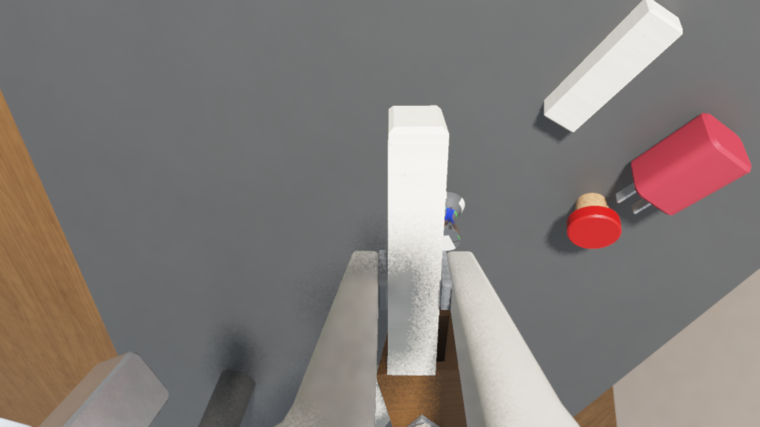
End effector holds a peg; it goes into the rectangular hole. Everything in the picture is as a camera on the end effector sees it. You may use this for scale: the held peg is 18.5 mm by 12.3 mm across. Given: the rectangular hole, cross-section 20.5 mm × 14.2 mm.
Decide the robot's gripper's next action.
Tilt the peg's tail end 14° left and 4° farther from the camera, pivoting on its tip. Turn it 10° clockwise, as seen from its tail end. Shift the peg 5 mm right and 8 mm farther from the camera. Then guide it straight in.
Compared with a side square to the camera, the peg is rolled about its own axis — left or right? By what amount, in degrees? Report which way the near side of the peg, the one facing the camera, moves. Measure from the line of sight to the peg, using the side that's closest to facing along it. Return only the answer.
3° right
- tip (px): (410, 353)
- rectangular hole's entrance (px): (422, 337)
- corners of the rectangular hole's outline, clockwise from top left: (403, 317), (448, 313), (443, 359), (393, 363)
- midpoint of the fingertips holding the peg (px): (412, 261)
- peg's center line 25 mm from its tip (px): (412, 277)
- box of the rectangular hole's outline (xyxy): [393, 313, 448, 363]
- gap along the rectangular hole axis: 2 mm
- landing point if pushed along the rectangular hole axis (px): (411, 358)
